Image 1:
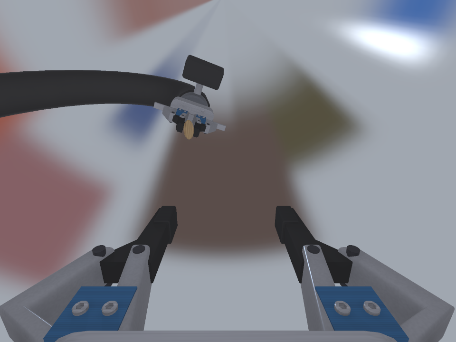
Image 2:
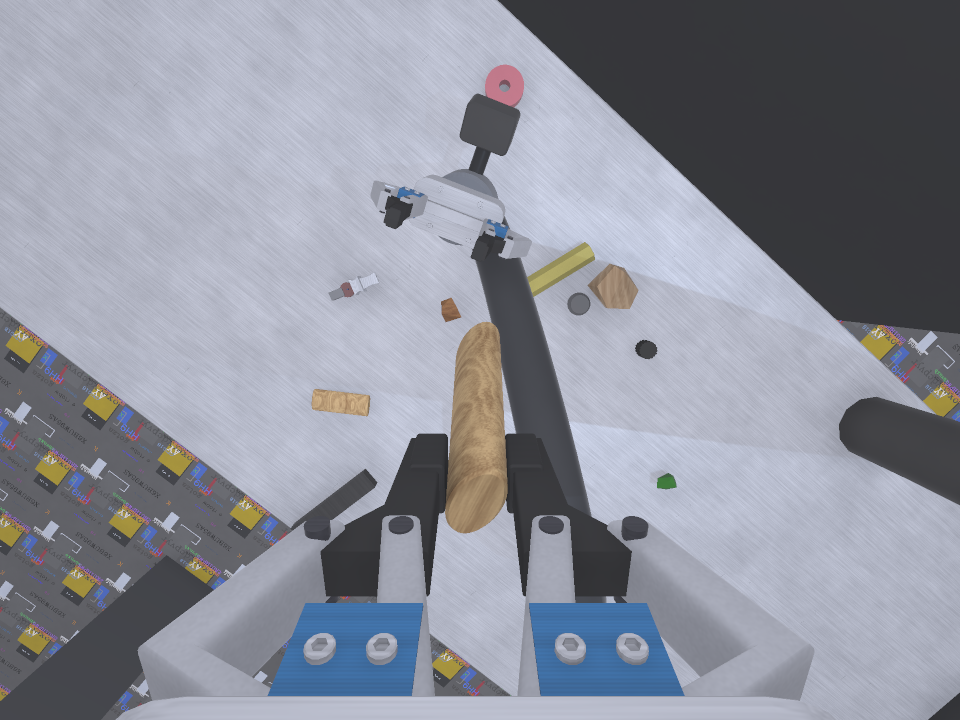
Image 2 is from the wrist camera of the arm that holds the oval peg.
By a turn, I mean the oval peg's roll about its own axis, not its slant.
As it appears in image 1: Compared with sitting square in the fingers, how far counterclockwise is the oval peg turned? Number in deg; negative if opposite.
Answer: 19
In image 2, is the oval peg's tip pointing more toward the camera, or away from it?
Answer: Away
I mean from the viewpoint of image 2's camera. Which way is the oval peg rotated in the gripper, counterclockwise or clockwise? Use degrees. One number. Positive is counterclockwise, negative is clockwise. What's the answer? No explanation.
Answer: -19
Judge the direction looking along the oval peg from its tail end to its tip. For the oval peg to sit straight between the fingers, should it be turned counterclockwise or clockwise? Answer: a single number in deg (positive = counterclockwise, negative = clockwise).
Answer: 19
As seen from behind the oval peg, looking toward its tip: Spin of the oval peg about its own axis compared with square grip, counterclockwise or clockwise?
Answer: Clockwise
